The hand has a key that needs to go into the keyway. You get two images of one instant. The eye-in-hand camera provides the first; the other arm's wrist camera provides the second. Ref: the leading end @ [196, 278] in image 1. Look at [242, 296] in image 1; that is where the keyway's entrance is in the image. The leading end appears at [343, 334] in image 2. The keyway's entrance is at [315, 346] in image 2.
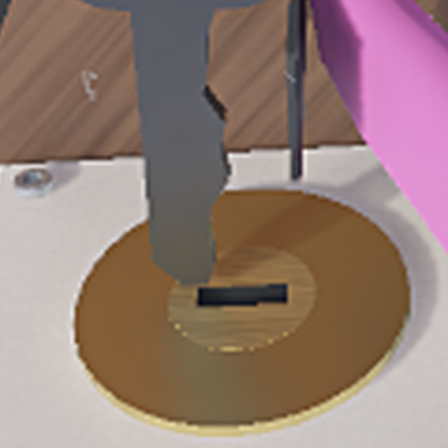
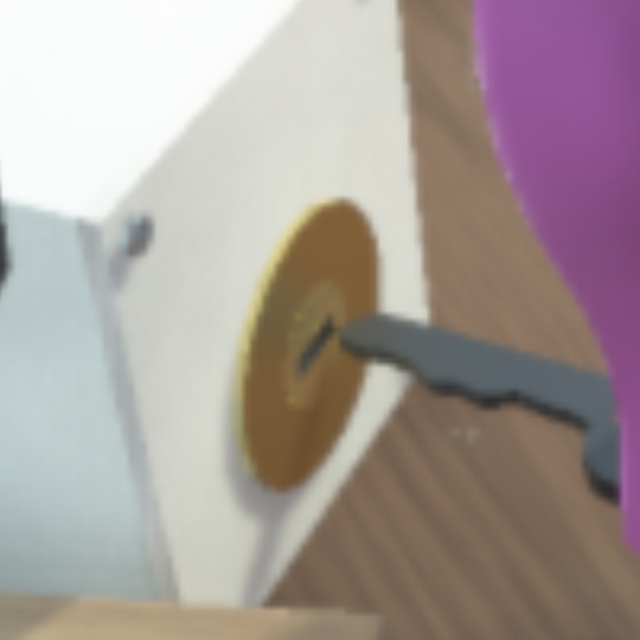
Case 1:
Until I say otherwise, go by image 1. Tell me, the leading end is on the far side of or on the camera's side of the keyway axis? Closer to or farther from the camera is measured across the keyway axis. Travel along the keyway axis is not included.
Far side
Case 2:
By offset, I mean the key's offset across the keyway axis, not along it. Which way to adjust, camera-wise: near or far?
Near.
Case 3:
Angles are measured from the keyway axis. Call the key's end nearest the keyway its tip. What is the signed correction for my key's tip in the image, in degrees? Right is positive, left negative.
3°
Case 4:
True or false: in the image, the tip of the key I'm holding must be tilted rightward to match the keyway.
True
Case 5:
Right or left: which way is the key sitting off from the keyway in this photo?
left
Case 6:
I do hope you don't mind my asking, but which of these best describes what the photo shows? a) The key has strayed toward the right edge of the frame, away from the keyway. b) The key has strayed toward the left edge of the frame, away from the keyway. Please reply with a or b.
b
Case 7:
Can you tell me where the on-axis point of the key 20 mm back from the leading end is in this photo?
[184, 103]
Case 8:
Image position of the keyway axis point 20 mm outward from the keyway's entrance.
[220, 121]
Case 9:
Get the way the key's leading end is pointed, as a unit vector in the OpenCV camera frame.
[0.01, 0.90, 0.44]
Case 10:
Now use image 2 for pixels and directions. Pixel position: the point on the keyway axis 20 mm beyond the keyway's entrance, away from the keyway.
[489, 389]
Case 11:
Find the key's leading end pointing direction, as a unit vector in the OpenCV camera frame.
[-0.92, -0.23, 0.32]
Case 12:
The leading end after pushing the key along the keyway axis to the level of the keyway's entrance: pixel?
[334, 332]
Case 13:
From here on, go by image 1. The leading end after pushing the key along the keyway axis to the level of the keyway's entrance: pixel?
[198, 286]
